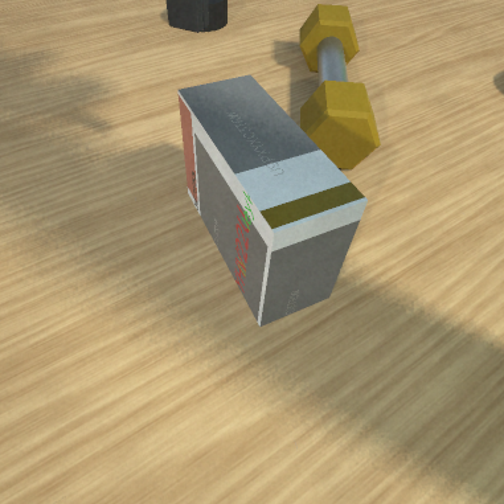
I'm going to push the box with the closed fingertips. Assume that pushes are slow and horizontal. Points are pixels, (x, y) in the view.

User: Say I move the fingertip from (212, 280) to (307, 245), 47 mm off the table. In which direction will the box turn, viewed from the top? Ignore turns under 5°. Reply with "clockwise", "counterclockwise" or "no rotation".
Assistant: counterclockwise
